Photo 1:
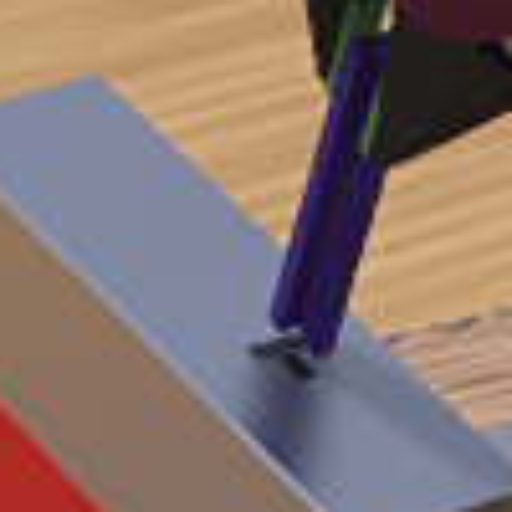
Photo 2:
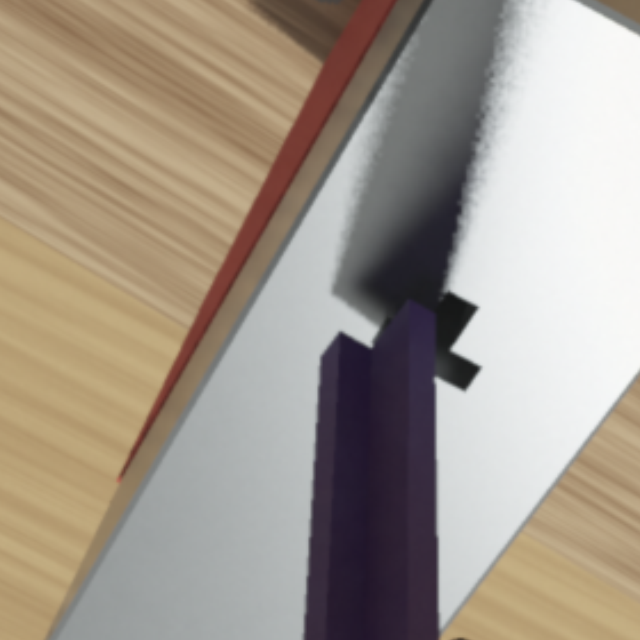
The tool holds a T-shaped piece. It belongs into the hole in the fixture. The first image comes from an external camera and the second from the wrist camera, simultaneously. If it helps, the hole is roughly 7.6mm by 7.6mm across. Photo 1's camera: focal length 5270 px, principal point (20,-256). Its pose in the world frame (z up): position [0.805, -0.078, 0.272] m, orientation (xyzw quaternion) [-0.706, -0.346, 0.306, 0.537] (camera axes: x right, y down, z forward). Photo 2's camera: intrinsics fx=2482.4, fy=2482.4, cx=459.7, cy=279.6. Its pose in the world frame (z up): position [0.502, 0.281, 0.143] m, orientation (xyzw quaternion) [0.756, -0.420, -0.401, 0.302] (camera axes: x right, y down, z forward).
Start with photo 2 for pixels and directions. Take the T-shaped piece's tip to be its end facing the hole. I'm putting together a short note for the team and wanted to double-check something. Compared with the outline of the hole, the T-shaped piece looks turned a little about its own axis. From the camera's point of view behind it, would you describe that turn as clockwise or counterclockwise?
Clockwise
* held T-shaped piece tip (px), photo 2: (392,340)
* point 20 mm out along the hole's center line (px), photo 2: (370,531)
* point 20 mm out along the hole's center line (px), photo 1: (320,217)
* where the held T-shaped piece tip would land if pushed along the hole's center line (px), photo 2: (400,320)
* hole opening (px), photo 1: (289,359)
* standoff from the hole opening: 2.2 mm

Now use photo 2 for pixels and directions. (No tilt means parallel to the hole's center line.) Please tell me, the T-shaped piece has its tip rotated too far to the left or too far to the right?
Too far to the left.

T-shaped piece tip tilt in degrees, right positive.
-11
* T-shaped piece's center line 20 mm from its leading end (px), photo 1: (341,225)

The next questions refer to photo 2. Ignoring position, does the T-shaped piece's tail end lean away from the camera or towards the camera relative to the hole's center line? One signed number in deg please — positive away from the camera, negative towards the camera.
-11
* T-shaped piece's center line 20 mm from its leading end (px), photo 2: (390,513)
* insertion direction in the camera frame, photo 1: [-0.15, 0.85, 0.51]
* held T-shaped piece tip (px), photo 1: (309,334)

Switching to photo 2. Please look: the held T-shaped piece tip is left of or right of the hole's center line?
left

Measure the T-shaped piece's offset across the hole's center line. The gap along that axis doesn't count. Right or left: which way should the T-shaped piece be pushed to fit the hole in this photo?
It should be pushed to the right.
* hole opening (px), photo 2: (440,333)
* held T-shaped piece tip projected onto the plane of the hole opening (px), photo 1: (305,349)
